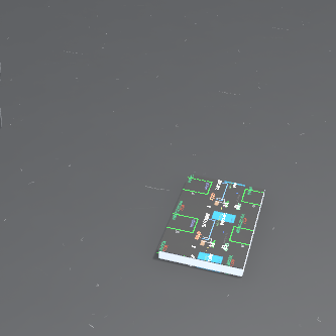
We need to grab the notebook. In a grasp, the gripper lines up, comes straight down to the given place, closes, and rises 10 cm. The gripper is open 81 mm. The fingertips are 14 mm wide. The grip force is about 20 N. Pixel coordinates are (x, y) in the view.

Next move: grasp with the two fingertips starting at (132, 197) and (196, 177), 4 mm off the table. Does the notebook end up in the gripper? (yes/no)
no
